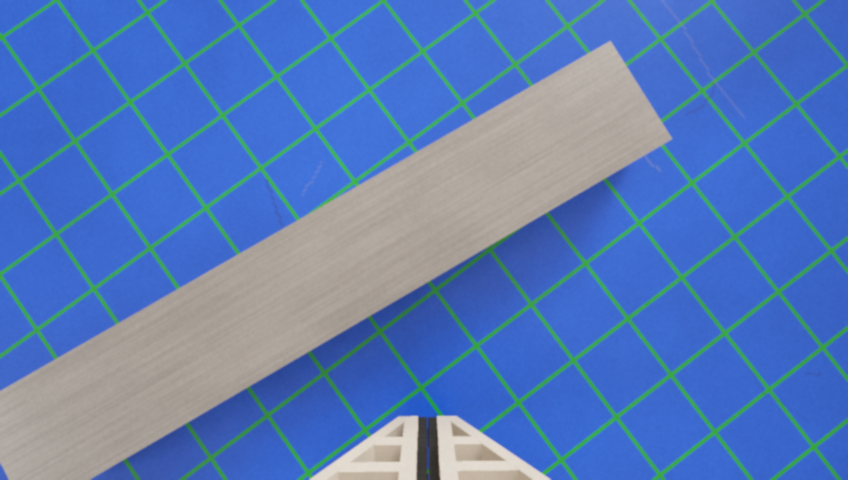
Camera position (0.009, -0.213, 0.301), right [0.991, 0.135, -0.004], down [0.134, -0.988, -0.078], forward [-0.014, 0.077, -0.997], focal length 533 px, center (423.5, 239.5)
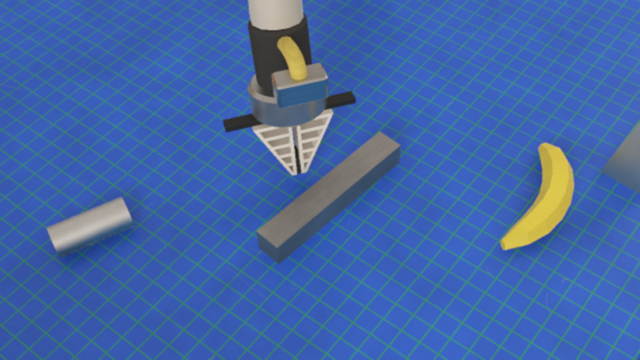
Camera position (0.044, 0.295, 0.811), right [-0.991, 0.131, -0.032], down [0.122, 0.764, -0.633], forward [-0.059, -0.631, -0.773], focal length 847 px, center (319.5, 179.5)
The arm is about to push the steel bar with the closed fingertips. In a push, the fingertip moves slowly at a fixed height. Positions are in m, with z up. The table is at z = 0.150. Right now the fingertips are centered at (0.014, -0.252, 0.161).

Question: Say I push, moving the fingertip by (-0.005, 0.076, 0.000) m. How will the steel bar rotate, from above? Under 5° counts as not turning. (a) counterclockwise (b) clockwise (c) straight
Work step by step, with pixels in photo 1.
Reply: The push goes from (427, 435) to (448, 144).
In photo 1, it goes mostly up.
The center of mass is at (337, 271).
The push's line passes right of the center of mass.
Pushing up, right of the center of mass, turns it counterclockwise.
Answer: a
